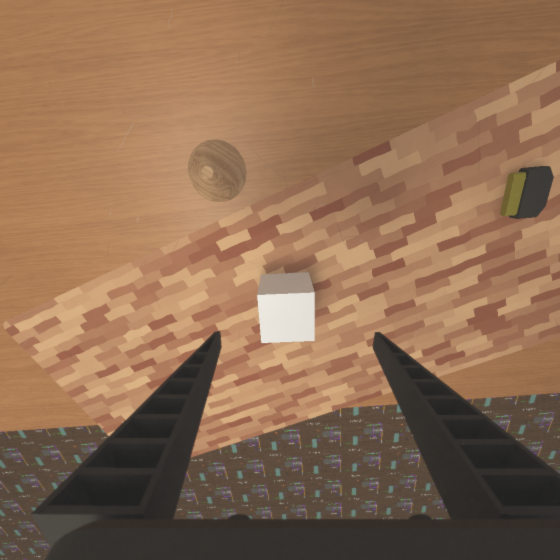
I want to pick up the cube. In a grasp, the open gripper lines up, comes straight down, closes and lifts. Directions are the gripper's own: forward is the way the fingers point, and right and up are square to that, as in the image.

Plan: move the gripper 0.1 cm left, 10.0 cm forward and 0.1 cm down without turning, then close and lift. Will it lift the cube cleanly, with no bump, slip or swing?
No.

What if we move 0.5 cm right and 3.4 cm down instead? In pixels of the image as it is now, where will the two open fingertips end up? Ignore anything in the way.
(234, 391) and (373, 391)

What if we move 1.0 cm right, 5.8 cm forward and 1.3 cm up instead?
(250, 273) and (362, 274)

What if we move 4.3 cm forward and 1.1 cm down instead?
(235, 315) and (350, 316)

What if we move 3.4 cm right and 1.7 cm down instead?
(288, 366) and (433, 367)
